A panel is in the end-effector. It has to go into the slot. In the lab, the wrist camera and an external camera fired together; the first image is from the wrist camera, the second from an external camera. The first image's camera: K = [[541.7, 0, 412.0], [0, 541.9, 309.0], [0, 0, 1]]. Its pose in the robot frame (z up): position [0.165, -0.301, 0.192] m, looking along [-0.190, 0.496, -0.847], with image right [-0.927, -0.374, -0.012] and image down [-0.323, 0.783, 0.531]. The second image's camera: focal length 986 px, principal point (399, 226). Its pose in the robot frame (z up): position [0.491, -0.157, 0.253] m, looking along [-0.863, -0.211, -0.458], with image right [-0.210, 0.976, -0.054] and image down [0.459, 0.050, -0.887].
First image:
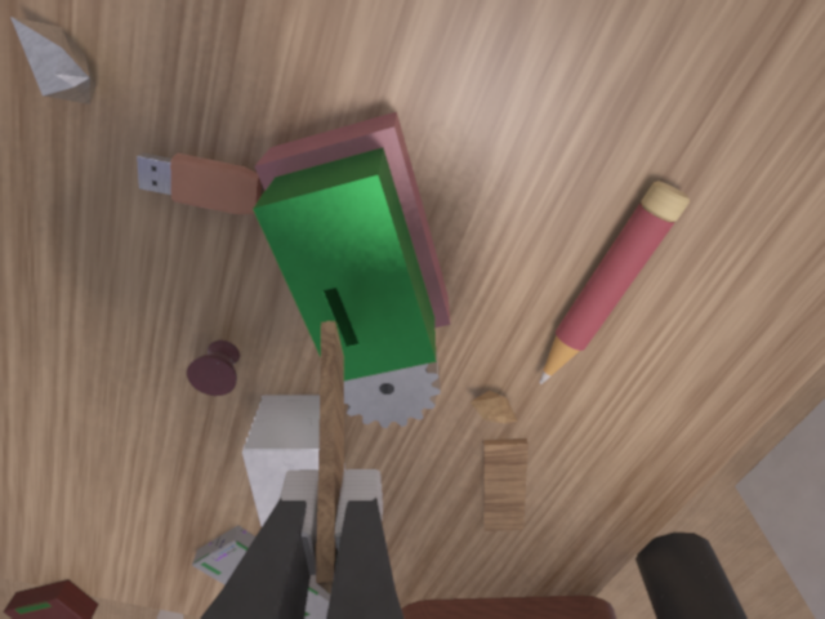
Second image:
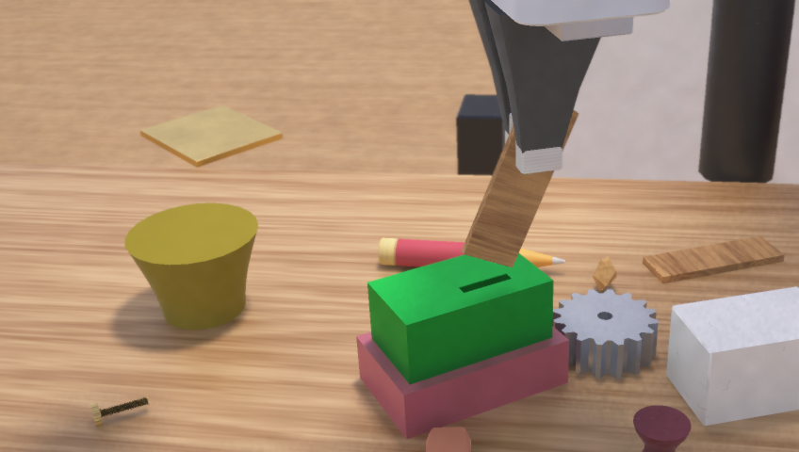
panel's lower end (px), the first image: (333, 340)
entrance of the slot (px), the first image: (341, 318)
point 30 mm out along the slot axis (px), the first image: (327, 379)
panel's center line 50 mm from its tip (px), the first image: (332, 515)
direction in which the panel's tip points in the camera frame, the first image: [-0.07, -0.83, 0.55]
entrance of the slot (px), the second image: (485, 282)
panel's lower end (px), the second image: (486, 259)
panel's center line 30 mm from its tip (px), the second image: (515, 190)
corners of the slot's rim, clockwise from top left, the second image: (458, 287), (506, 273), (512, 278), (464, 292)
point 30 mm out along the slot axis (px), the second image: (484, 216)
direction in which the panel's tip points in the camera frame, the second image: [-0.35, 0.89, 0.29]
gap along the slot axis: 1.14 cm
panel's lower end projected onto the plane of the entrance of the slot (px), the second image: (487, 284)
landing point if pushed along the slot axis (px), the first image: (338, 319)
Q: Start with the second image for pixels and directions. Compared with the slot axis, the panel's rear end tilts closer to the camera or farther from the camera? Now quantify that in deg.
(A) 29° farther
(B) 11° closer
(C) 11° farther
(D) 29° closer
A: C
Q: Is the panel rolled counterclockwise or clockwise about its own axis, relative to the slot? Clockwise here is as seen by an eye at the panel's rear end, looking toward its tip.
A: clockwise
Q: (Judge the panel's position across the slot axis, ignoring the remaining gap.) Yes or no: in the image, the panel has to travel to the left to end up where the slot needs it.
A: Yes
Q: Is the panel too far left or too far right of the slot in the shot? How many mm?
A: Right, 0.7 mm
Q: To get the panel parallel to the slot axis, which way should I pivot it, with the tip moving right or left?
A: right
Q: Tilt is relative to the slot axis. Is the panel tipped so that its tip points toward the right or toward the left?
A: Its tip points toward the left.
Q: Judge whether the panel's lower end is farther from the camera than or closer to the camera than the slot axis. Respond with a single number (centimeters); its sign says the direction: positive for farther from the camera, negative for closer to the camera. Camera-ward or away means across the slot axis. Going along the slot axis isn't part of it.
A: -0.10
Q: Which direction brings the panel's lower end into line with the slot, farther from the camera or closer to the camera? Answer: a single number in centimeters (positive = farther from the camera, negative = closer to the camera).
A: 0.10
